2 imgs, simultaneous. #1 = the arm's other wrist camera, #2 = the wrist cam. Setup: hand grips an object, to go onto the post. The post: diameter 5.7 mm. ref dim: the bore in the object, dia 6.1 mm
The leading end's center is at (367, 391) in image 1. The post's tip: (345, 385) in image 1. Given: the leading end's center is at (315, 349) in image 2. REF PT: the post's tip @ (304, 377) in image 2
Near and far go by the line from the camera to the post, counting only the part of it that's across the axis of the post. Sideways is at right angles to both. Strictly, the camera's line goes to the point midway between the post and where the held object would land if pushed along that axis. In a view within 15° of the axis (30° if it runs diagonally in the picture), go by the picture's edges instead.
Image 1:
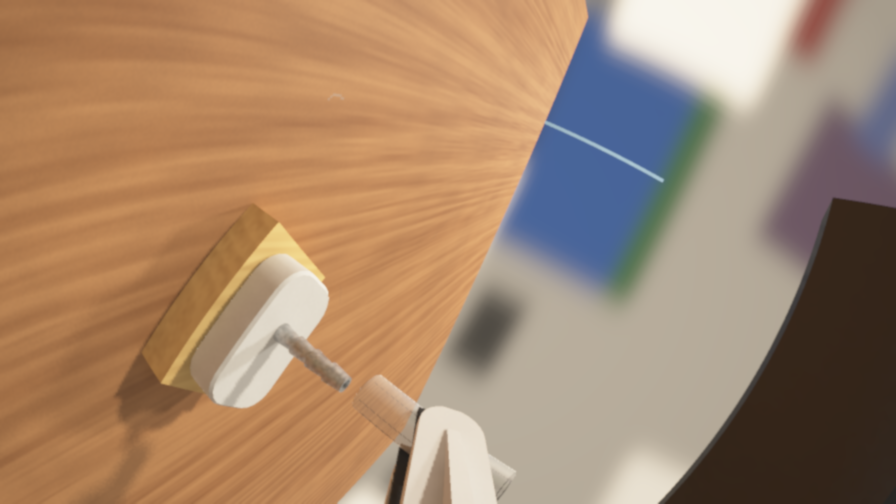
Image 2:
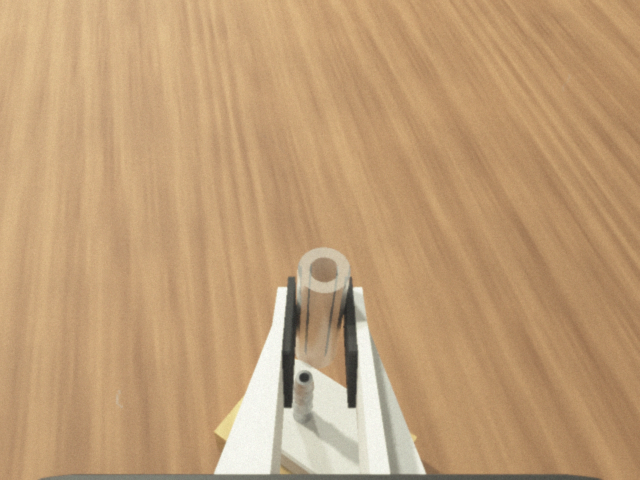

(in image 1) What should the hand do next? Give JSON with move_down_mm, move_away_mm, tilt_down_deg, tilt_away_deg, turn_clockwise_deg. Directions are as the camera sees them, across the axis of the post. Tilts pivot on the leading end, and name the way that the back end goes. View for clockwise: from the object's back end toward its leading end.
{"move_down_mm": 2.0, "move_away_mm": -6.9, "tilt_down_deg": -4, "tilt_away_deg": 5, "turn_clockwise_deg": 0}
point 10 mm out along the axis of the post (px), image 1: (379, 409)
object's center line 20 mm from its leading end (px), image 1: (429, 440)
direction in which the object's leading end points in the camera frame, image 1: [-0.80, -0.48, 0.36]
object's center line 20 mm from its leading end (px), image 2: (319, 315)
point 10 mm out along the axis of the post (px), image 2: (305, 358)
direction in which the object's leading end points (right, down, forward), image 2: [-0.05, 0.56, 0.83]
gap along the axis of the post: 3.3 mm
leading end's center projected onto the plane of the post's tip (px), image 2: (315, 355)
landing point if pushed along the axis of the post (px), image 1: (357, 383)
